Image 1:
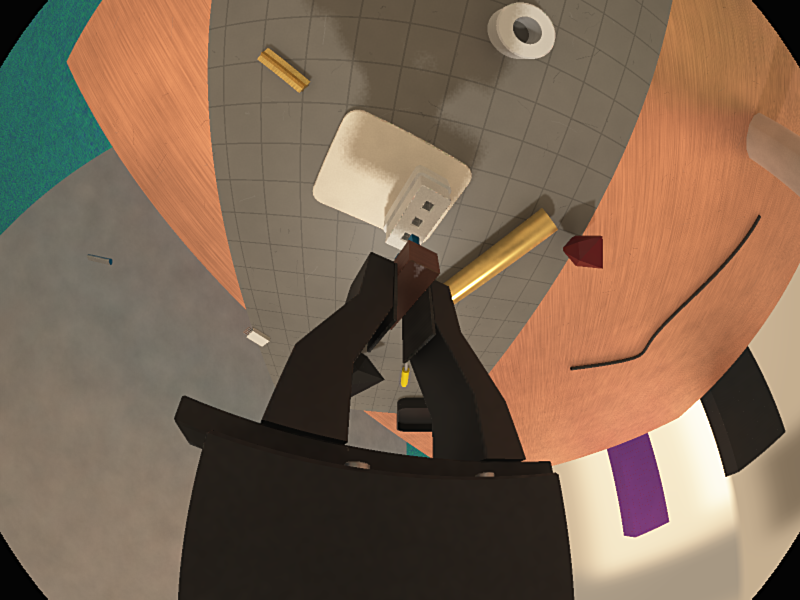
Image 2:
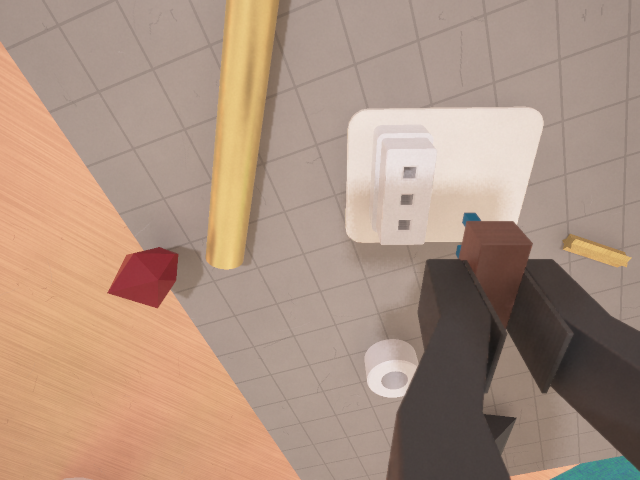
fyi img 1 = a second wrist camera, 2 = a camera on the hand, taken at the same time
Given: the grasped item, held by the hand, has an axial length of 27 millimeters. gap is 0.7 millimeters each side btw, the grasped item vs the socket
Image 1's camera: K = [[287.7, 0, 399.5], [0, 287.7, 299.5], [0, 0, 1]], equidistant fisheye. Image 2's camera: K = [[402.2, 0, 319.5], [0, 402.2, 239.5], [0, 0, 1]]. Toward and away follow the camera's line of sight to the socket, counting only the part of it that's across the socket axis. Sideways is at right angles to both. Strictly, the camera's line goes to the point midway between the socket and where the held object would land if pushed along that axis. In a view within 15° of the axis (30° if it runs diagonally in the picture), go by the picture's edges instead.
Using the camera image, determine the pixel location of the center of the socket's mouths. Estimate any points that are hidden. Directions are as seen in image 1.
(417, 222)
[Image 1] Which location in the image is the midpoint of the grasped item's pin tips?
(399, 257)
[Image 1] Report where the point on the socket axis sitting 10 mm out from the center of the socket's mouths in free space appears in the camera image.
(417, 231)
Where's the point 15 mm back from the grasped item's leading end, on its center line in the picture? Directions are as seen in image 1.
(399, 278)
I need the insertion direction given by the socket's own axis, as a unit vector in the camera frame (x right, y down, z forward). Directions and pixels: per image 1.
[0.01, -0.71, 0.70]
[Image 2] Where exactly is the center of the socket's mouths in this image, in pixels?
(407, 200)
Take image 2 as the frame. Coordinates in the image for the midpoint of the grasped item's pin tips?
(461, 249)
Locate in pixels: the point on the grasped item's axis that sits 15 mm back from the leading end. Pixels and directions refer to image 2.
(477, 276)
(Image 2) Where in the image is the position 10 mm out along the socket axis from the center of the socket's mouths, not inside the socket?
(411, 211)
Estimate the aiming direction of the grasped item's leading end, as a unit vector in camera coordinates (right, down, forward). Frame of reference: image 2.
[0.00, -0.51, 0.86]
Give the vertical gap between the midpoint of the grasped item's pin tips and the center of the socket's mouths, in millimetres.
39.9
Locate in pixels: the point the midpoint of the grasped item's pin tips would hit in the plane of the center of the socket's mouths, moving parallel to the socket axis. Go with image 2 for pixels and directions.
(432, 199)
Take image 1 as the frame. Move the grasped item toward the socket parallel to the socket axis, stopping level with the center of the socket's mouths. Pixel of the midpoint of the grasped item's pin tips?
(400, 215)
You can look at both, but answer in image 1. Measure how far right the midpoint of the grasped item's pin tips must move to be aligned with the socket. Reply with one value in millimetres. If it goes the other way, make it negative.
+9.4
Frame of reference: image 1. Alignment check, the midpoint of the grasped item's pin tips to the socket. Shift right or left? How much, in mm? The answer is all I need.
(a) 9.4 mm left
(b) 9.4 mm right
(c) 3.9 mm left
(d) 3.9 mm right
b
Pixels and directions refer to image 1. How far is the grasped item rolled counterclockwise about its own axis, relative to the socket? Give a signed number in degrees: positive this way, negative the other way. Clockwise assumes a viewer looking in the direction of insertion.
-1
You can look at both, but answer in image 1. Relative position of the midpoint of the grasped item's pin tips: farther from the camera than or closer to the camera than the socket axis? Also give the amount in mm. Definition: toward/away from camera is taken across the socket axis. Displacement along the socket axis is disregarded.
5.1 mm closer
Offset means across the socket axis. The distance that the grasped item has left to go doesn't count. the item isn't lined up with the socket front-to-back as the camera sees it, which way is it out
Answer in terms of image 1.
forward, toward the camera
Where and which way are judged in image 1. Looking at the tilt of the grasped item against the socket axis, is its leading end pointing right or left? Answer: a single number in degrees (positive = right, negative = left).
0
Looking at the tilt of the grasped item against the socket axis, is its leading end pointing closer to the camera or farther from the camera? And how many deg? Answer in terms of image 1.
0 deg
